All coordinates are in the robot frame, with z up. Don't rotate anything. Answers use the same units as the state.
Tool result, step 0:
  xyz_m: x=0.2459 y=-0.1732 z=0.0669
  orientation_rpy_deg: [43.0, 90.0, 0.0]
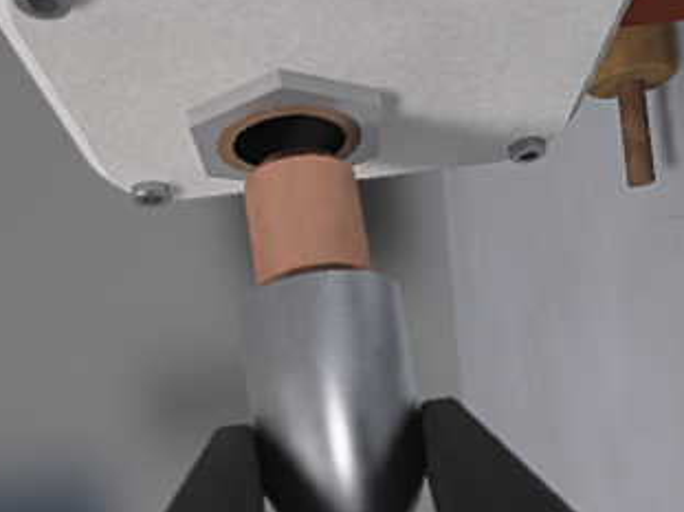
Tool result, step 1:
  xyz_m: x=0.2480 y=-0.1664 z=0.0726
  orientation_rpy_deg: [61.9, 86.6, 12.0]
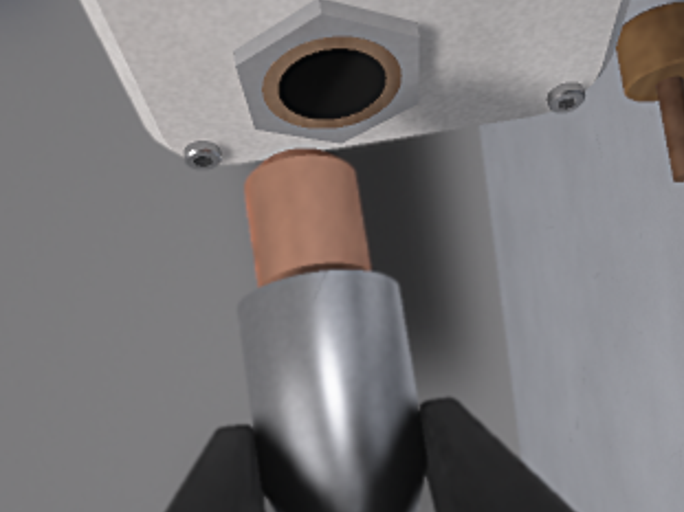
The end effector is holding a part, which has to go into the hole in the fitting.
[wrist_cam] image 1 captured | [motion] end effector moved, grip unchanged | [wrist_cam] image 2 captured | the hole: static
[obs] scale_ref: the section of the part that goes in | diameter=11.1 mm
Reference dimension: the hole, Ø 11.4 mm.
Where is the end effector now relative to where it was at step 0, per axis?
x=0.0021 y=0.0068 z=0.0057

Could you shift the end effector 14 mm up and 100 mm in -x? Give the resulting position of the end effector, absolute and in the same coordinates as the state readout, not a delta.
x=0.1480 y=-0.1664 z=0.0866
